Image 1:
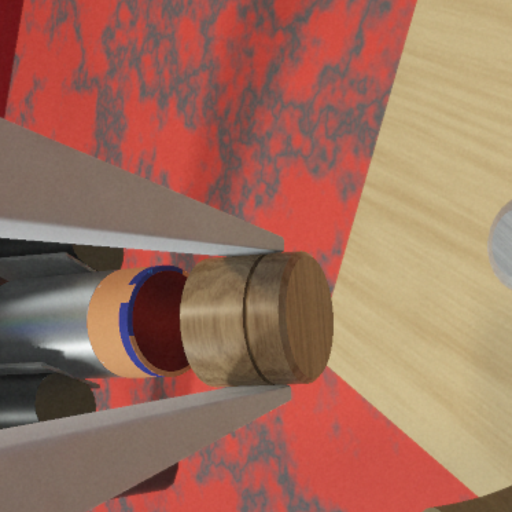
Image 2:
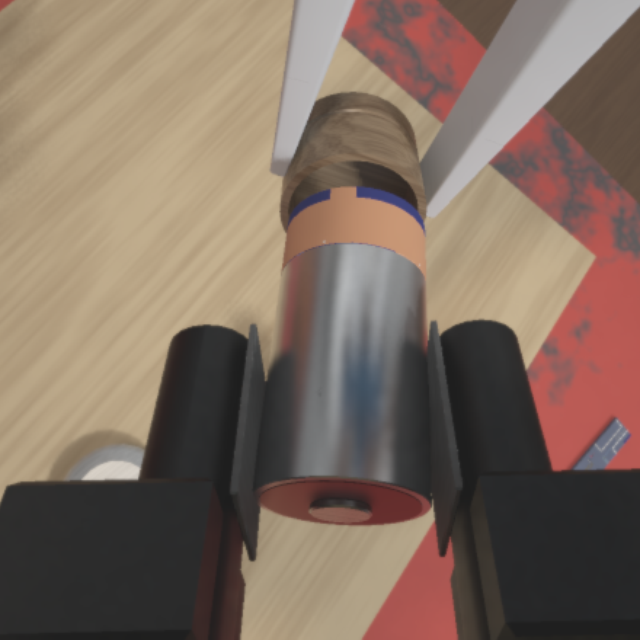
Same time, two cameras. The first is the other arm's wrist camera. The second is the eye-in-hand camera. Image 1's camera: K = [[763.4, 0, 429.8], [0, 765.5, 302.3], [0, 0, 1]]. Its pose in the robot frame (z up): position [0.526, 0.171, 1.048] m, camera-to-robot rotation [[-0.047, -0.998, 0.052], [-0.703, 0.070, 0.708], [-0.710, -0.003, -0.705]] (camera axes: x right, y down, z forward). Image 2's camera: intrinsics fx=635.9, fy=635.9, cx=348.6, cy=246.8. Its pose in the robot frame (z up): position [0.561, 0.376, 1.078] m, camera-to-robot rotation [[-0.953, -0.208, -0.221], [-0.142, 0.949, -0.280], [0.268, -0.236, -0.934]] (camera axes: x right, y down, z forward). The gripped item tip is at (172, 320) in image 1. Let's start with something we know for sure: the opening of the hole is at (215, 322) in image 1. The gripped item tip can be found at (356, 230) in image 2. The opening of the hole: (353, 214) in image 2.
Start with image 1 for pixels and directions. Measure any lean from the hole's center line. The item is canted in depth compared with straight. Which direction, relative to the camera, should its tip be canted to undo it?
Away from the camera
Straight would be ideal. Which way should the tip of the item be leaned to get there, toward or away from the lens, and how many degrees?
Away from the lens, 11.4°
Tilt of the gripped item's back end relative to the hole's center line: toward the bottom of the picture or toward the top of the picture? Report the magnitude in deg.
up, 0.1°
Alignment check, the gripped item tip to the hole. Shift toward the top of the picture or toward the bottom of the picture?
down
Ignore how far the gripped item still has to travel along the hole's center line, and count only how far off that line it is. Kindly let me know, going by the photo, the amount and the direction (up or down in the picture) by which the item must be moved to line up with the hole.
Down, 1.0 mm
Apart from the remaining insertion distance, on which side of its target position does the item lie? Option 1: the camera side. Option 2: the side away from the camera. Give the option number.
1
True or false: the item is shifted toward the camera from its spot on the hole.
True
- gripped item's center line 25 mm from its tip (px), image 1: (94, 325)
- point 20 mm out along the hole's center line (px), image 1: (140, 326)
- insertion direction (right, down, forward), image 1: [0.97, -0.06, -0.23]
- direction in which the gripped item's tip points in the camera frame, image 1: [0.91, -0.05, -0.42]
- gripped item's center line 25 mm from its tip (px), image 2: (349, 349)
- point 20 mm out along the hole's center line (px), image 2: (356, 285)
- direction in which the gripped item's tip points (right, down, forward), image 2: [0.05, -0.81, 0.59]
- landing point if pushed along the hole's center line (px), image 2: (355, 200)
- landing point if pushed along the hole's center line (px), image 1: (207, 318)
